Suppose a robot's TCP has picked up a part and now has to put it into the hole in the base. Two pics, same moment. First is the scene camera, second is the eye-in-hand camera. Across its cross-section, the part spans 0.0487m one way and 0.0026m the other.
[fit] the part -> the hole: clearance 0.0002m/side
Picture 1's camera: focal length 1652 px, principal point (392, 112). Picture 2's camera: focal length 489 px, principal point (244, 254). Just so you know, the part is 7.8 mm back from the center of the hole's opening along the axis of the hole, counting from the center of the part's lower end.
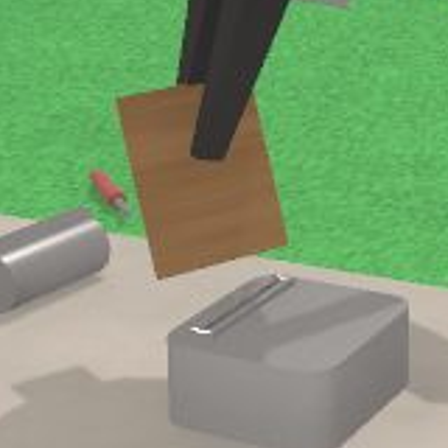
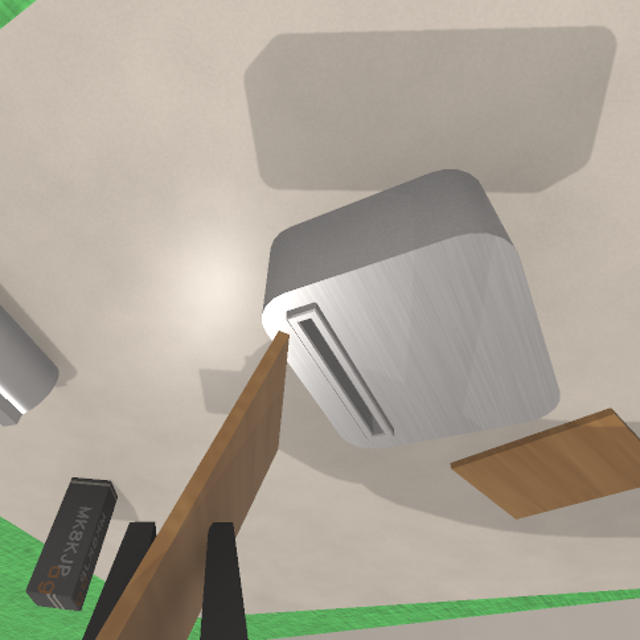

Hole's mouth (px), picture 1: (244, 301)
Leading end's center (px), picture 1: (224, 262)
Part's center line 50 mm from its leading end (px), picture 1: (190, 115)
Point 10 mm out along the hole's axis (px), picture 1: (244, 272)
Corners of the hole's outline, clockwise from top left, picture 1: (200, 327), (277, 276), (285, 277), (209, 328)
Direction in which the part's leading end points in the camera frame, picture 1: [0.23, 0.97, 0.00]
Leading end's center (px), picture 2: (278, 396)
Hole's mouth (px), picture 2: (345, 383)
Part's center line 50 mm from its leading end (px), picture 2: (165, 614)
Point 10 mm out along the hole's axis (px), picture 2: (347, 416)
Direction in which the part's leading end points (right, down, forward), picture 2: [0.45, -0.57, 0.68]
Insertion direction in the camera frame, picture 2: [0.12, -0.60, 0.79]
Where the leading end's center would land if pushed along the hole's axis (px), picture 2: (280, 371)
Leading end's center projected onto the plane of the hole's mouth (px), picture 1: (224, 284)
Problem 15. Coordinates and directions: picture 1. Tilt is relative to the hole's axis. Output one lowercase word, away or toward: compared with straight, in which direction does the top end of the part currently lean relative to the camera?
away
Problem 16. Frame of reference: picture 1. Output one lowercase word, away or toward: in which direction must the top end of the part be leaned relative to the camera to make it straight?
toward
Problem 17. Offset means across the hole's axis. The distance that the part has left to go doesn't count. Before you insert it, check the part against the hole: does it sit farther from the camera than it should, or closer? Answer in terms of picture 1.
Farther
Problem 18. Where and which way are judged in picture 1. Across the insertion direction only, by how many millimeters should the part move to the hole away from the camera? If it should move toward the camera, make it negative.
-15.8 mm
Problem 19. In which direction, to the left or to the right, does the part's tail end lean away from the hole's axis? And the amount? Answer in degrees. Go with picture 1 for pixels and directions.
Left, 12°
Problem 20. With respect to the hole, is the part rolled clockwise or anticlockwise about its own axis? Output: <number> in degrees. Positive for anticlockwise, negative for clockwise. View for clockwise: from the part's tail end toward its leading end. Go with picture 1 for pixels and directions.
-31
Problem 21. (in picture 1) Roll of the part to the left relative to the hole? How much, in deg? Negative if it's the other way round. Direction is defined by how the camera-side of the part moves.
31
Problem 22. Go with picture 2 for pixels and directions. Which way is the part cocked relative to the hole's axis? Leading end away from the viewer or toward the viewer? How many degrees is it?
Toward, 1°
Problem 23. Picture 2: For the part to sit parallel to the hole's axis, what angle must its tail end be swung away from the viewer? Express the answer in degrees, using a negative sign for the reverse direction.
-1
